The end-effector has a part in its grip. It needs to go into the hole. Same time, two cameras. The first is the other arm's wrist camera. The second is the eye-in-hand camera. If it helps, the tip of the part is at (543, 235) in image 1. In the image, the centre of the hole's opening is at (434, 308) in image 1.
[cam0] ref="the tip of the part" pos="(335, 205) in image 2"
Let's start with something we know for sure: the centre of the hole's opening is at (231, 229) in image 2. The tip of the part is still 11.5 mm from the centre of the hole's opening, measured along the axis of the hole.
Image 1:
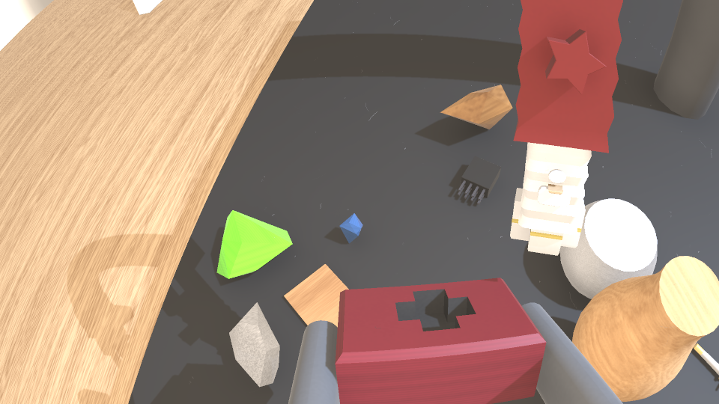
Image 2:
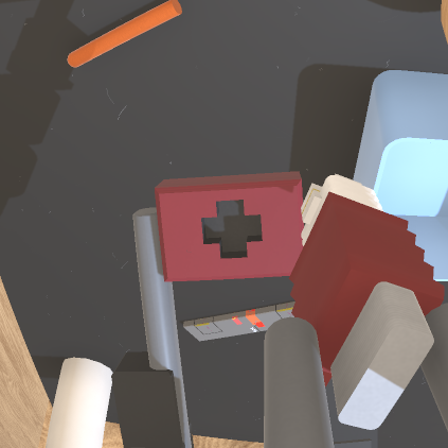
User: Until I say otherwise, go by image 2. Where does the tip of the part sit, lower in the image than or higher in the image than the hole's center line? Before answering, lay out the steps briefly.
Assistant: Tip at (335, 205), hole at (231, 229)
Gap along the axis ≈ 11.5 mm
Pushed straight in, it lands at (330, 196)
Its miss has a component of 33.1 px up in the image
Scale that way ≈ 3.63 px/mm
Offset = 33.1 / 3.63 = 9.1 mm
So: Higher
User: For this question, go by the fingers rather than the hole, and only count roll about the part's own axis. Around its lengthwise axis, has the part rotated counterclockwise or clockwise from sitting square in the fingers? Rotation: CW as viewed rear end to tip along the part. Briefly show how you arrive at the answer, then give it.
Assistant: Across its tip, its midline runs from (307, 195) to (362, 215)
Square in the fingers, that would run from (305, 207) to (364, 203)
So it's rolled about 25° clockwise
So: Clockwise
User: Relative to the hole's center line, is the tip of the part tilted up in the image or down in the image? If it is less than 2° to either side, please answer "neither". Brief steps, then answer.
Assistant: Tip at (335, 205)
50 mm back along its center line: (366, 315)
If it were straight, that would be at (368, 267)
The difference has a component of 50.0 px down in the image
At about 5.6 px/mm, that's 50.0 / 5.6 = 8.9 mm
Its rear end leans asin(8.9 / 50) = 10° that way, so its tip points up in the image
So: Up
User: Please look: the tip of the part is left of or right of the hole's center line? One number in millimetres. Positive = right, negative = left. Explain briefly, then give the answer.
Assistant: Tip at (335, 205), hole at (231, 229)
Gap along the axis ≈ 11.5 mm
Pushed straight in, it lands at (330, 196)
Its miss has a component of 98.7 px right
Scale that way ≈ 3.72 px/mm
Offset = 98.7 / 3.72 = 26.5 mm
So: 26.5
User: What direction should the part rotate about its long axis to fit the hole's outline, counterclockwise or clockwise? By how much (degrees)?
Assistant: Counterclockwise, 25°
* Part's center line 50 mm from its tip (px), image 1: (566, 7)
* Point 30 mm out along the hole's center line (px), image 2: (222, 262)
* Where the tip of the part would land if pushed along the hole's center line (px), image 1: (538, 280)
